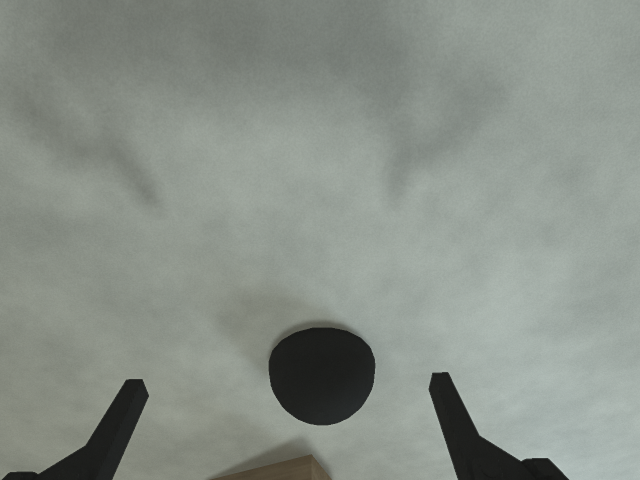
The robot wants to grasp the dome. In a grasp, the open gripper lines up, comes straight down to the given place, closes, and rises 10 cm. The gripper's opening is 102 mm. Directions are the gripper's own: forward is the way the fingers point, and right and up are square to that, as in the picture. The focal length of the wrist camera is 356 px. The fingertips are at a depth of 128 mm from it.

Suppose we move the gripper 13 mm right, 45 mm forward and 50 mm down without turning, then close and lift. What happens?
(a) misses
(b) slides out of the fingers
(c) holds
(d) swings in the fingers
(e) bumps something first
b

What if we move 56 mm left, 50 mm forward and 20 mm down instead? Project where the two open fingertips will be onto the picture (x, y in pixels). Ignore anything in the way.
(84, 329) and (286, 325)
